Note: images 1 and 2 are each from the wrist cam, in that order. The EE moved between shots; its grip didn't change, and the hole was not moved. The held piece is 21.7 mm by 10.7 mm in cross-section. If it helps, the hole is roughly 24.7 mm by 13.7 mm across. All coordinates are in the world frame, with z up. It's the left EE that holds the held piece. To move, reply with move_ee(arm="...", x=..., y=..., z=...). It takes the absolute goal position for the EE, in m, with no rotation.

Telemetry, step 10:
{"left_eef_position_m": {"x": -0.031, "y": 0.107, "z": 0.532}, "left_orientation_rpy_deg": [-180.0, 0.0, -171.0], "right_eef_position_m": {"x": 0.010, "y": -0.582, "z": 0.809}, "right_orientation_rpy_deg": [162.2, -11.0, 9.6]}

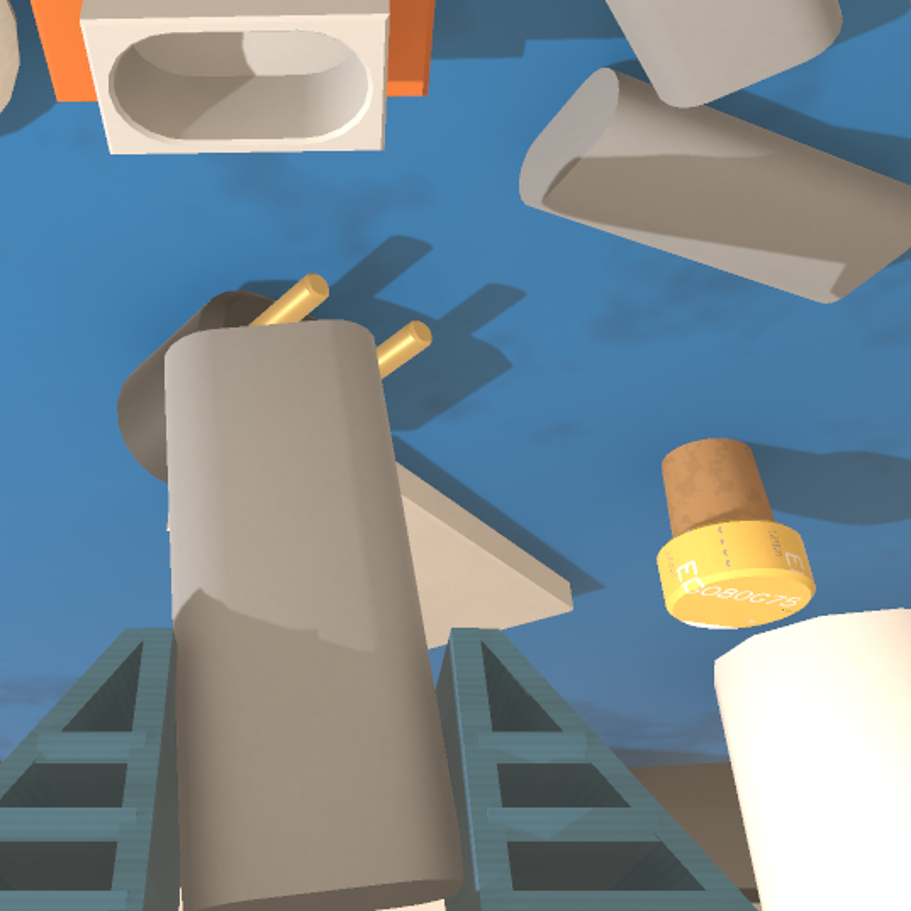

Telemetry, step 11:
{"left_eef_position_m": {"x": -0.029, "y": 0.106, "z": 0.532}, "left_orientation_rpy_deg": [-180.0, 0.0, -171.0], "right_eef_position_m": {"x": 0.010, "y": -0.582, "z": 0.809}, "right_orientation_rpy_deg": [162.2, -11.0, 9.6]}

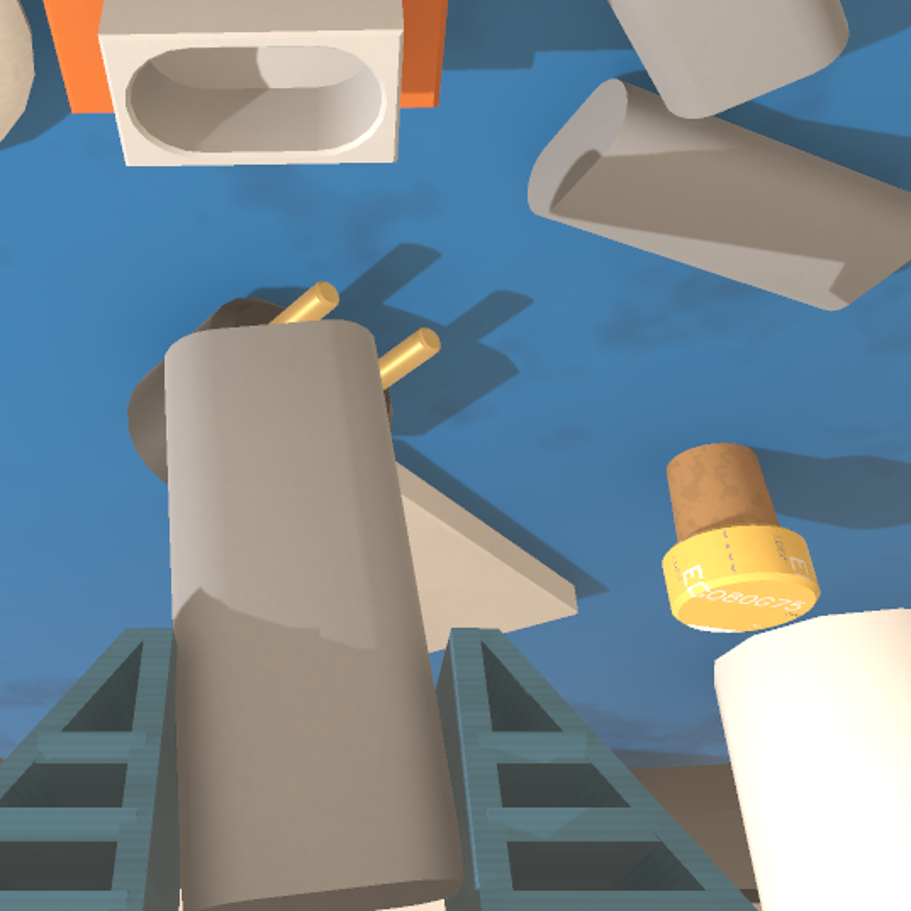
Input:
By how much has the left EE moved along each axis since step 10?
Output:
{"x": 0.002, "y": -0.001, "z": 0.000}
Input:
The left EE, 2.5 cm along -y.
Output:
move_ee(arm="left", x=-0.029, y=0.081, z=0.532)
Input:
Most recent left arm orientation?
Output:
[-180.0, 0.0, -171.0]
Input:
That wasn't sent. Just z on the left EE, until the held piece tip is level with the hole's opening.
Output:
move_ee(arm="left", x=-0.029, y=0.106, z=0.515)
